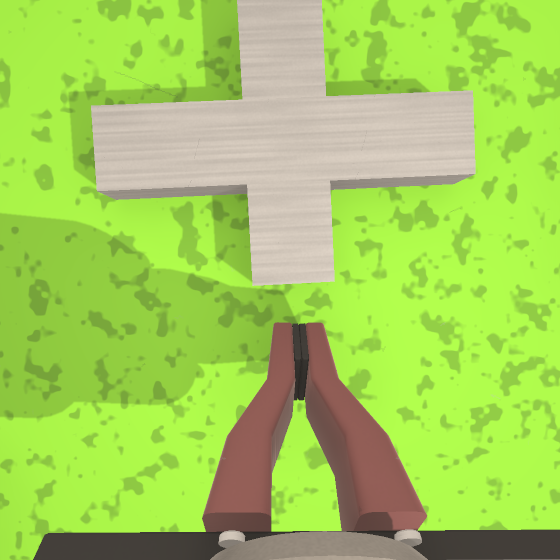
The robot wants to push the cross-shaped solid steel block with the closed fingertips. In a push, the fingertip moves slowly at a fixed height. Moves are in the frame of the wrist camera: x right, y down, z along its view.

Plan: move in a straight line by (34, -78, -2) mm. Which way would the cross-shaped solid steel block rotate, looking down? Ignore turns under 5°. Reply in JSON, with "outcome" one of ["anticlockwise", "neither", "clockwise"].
{"outcome": "anticlockwise"}
